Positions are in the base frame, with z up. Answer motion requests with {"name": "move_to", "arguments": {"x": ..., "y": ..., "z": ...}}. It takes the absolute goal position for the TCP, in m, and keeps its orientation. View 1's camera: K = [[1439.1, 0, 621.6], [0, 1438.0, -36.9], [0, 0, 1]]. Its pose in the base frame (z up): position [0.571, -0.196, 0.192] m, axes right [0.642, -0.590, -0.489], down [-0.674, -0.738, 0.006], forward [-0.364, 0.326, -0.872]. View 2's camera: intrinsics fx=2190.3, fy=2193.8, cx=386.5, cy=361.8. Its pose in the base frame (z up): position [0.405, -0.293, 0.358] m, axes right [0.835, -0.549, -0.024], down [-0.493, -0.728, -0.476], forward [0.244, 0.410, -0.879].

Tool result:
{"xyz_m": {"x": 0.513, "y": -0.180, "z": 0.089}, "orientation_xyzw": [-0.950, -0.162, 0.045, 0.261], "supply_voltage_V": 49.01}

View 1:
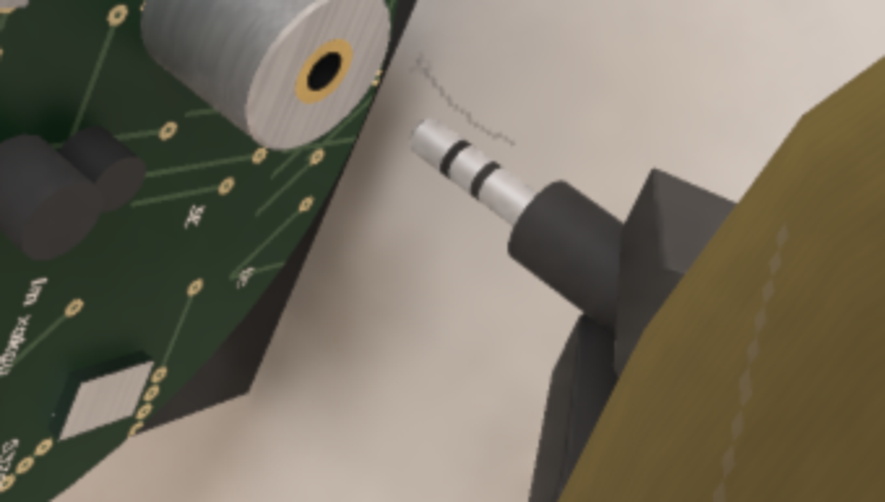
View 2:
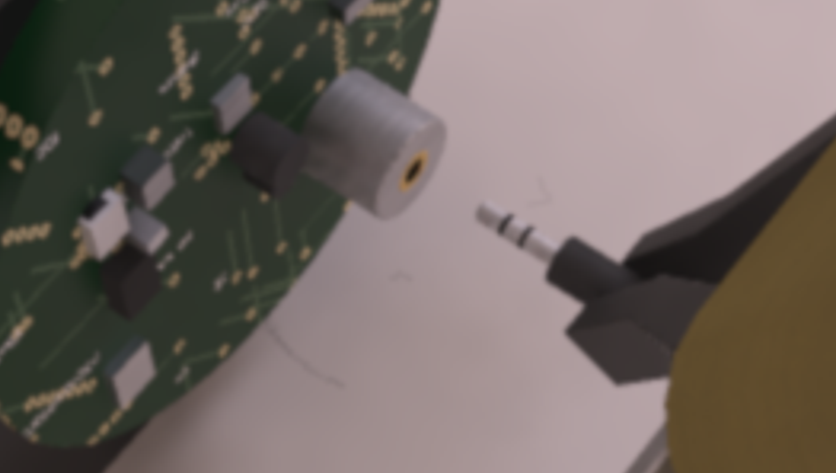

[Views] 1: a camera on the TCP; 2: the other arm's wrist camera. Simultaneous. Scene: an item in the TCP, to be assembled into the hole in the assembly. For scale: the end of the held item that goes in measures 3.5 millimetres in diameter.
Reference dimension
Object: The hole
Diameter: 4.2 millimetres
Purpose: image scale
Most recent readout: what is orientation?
[-0.950, -0.162, 0.045, 0.261]
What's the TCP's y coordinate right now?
-0.180 m
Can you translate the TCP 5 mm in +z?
{"name": "move_to", "arguments": {"x": 0.513, "y": -0.180, "z": 0.094}}
